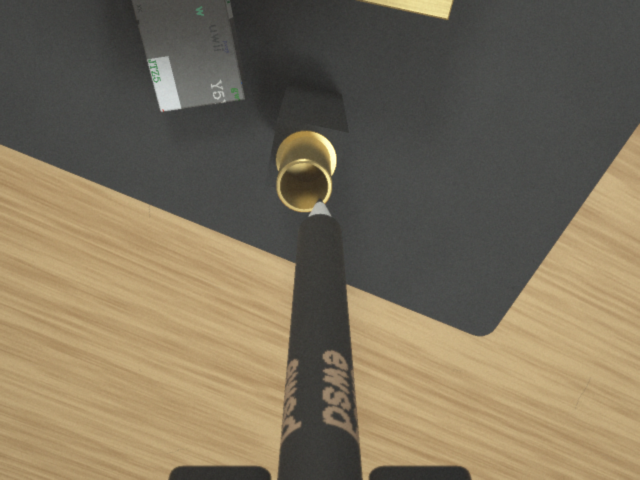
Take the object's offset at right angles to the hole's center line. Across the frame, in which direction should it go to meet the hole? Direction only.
left
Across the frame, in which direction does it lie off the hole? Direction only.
right
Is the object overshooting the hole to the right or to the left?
right
